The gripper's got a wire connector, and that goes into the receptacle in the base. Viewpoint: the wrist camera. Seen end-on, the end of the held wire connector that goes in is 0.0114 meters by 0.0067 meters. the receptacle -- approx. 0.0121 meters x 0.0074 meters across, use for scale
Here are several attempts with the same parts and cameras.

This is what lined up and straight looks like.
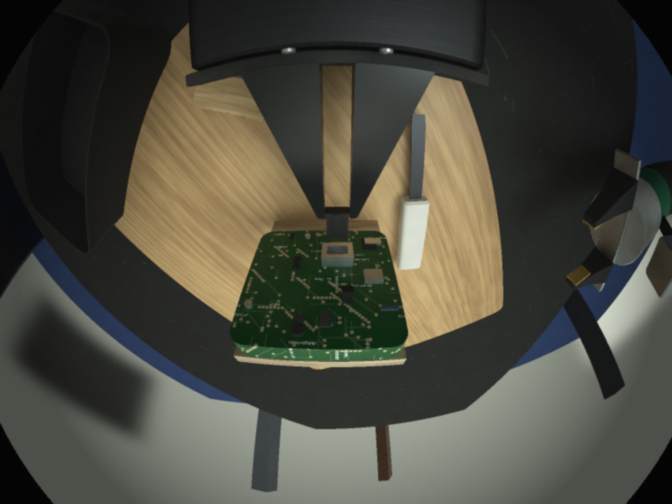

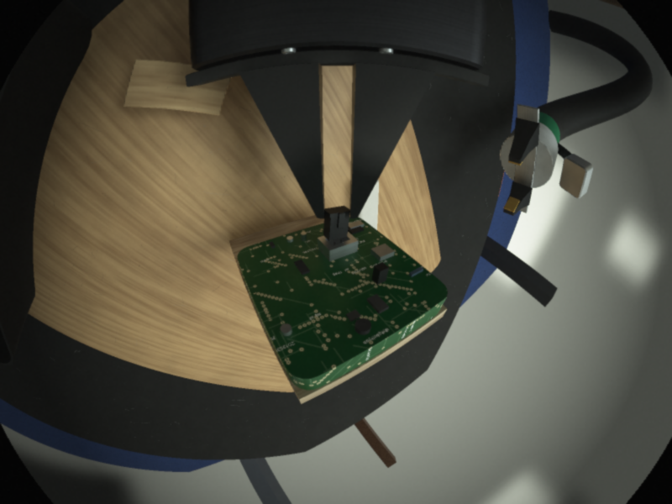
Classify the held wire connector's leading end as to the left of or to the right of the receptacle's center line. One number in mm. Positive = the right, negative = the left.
-2

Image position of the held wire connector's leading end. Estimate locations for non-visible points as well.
(335, 236)

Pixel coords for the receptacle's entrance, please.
(337, 239)
